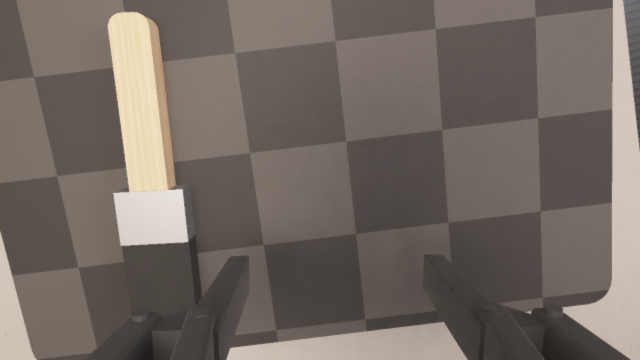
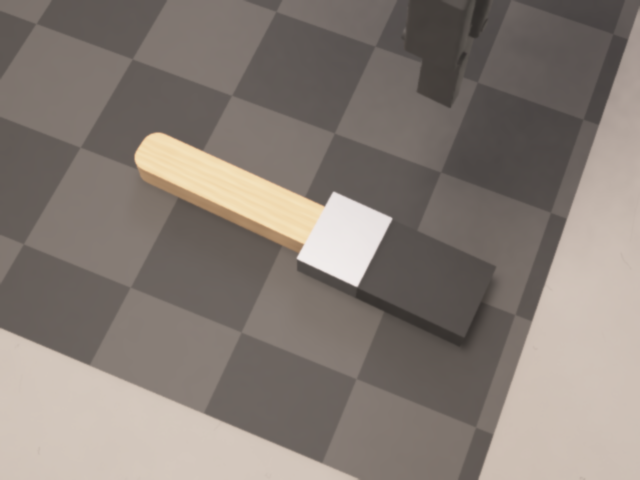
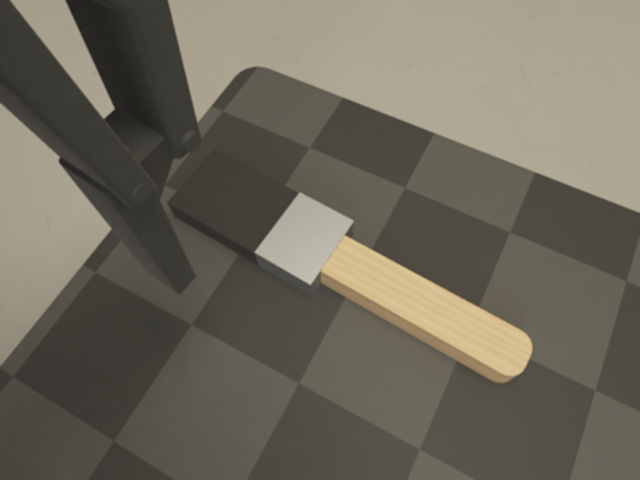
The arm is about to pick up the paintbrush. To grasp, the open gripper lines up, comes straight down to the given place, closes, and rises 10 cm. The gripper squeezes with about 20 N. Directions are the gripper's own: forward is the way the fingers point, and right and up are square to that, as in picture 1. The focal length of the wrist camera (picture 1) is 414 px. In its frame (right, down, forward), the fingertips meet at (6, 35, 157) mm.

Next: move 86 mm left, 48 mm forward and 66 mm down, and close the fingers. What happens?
The fingers miss it, and close on air.

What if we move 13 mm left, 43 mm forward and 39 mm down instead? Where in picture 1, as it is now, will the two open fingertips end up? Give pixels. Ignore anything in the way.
(237, 313) and (370, 312)

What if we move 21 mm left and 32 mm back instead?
(162, 315) and (381, 313)

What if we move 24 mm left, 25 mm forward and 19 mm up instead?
(198, 207) and (353, 207)

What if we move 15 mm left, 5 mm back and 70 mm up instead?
(196, 81) and (391, 82)
